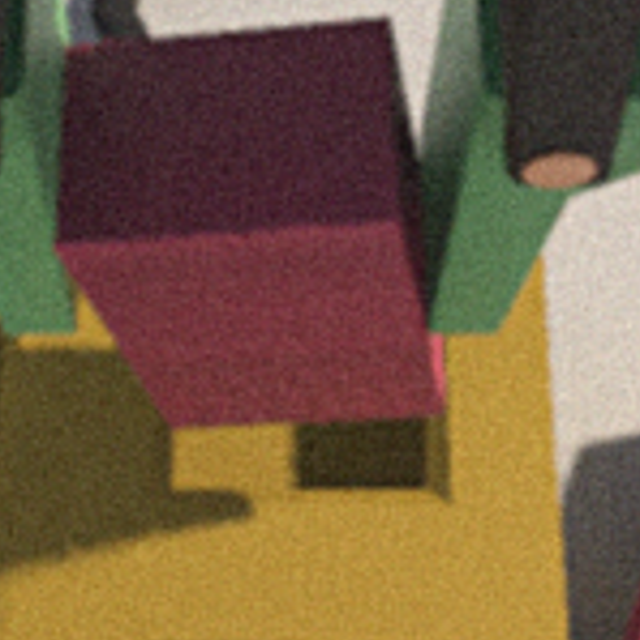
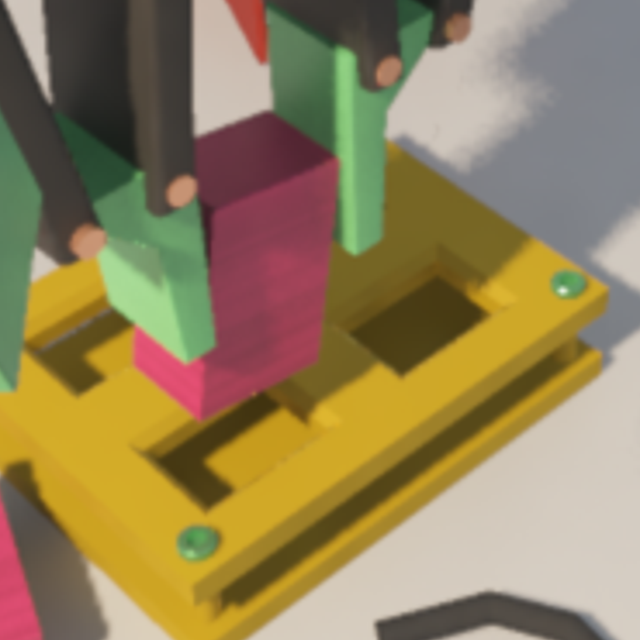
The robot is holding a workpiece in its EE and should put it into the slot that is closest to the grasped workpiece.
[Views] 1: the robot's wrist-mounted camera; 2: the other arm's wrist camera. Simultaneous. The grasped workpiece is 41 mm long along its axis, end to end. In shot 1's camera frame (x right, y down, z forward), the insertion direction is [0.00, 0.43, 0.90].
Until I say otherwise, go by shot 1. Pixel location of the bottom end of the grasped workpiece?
[306, 336]
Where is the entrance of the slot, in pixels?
[300, 398]
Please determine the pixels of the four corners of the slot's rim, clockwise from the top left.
[175, 315], [426, 318], [431, 485], [169, 482]
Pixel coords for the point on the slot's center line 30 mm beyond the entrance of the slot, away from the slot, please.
[308, 280]
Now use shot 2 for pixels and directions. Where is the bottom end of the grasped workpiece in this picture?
[226, 364]
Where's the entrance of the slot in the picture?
[235, 431]
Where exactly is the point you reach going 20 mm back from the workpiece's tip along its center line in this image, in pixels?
[233, 268]
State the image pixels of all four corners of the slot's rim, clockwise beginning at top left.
[141, 442], [259, 366], [326, 421], [208, 502]
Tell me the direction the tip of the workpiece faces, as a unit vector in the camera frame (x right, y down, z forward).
[-0.15, 0.79, 0.59]
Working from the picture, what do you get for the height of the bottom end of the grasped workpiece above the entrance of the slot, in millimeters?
17
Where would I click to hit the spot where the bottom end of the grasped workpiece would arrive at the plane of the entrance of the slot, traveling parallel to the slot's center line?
[234, 432]
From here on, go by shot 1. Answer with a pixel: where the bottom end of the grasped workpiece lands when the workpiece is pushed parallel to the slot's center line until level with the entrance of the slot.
[302, 398]
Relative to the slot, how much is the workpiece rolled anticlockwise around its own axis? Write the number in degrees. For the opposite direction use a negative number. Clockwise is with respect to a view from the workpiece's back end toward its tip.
1
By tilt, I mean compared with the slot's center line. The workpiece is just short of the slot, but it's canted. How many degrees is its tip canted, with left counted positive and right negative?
-10°
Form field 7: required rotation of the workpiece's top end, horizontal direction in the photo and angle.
Right, 10°
